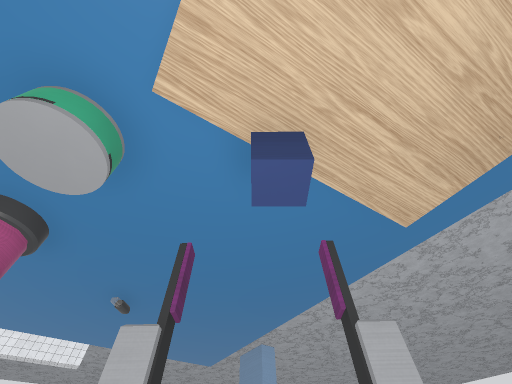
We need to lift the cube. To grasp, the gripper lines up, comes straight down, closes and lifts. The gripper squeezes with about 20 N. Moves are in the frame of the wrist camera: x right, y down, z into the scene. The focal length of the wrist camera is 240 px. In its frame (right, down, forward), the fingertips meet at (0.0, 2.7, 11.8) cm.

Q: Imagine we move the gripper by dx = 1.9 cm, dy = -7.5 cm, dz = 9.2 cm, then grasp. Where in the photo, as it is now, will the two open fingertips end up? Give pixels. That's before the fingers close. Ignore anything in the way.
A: (243, 137) and (313, 136)

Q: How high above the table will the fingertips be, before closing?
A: 1.2 cm

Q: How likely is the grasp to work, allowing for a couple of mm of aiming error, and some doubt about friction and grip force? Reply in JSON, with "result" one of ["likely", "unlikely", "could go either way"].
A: {"result": "likely"}

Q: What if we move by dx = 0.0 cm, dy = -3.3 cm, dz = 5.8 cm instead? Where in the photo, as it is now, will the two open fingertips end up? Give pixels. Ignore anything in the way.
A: (214, 184) and (298, 182)

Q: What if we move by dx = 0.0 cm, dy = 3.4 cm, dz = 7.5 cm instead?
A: (218, 267) and (294, 266)

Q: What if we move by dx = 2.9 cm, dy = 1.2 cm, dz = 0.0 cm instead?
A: (252, 272) and (377, 269)

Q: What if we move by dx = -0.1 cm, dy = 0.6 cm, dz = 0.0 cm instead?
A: (192, 259) and (318, 257)
